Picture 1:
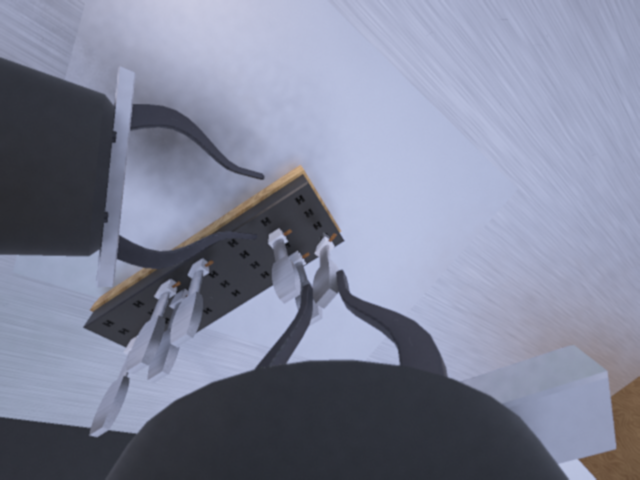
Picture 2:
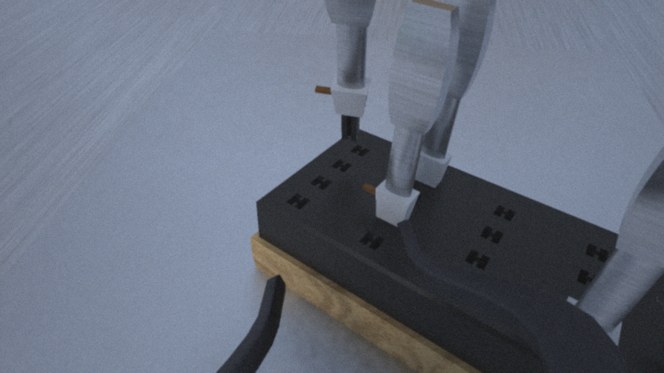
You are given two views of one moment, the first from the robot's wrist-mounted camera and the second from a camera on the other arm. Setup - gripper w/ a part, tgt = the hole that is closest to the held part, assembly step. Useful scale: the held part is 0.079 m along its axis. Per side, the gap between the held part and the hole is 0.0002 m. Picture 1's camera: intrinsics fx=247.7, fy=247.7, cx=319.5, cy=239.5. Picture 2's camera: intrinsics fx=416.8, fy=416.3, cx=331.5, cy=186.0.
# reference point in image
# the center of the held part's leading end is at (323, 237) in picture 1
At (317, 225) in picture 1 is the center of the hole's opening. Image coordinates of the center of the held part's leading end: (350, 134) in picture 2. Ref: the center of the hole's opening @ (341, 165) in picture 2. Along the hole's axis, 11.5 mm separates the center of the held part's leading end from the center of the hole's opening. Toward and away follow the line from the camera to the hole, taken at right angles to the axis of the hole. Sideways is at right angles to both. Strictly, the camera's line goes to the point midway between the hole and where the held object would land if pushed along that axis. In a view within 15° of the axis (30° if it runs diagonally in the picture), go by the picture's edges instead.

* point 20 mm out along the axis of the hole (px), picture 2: (345, 118)

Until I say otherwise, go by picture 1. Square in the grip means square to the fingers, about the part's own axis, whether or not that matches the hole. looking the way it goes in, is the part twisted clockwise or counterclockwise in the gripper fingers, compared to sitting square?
counterclockwise

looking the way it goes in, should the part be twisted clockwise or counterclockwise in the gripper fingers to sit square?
clockwise
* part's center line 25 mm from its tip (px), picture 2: (350, 83)
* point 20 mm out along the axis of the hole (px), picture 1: (324, 239)

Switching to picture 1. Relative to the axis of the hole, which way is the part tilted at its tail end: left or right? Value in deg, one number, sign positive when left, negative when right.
8

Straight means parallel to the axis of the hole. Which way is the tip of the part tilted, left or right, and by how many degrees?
Right, 8 degrees
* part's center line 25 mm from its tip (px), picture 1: (324, 250)

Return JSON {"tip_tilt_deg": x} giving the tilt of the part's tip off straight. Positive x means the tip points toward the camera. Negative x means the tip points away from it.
{"tip_tilt_deg": -17}

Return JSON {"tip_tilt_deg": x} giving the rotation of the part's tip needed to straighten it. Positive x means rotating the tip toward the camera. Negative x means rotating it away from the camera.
{"tip_tilt_deg": 17}

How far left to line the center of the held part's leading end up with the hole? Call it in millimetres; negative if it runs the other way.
0

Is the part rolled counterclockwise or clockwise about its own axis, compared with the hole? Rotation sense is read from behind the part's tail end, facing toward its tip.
counterclockwise
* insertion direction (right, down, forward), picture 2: [-0.05, 0.77, 0.63]
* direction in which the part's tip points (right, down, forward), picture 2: [0.03, 0.54, 0.84]
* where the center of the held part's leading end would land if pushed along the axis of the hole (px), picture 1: (320, 229)
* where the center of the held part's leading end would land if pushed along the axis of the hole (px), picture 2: (348, 160)
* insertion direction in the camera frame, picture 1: [-0.25, -0.52, 0.82]

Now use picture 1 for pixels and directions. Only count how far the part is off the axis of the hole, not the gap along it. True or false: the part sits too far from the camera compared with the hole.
True

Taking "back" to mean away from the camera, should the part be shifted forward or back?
forward

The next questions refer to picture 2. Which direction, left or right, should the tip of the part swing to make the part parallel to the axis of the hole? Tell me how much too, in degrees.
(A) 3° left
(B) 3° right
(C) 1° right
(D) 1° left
A

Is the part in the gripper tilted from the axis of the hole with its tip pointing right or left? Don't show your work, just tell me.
right
